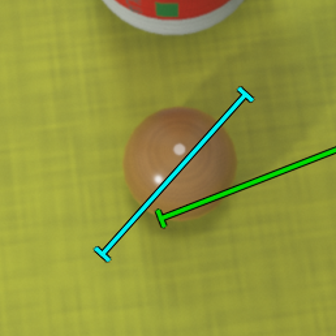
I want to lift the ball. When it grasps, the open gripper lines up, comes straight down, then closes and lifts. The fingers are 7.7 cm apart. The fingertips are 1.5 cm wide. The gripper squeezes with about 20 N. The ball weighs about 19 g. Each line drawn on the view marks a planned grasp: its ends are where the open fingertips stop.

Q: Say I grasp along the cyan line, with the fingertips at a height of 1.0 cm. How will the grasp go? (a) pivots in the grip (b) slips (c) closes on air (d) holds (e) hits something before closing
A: d
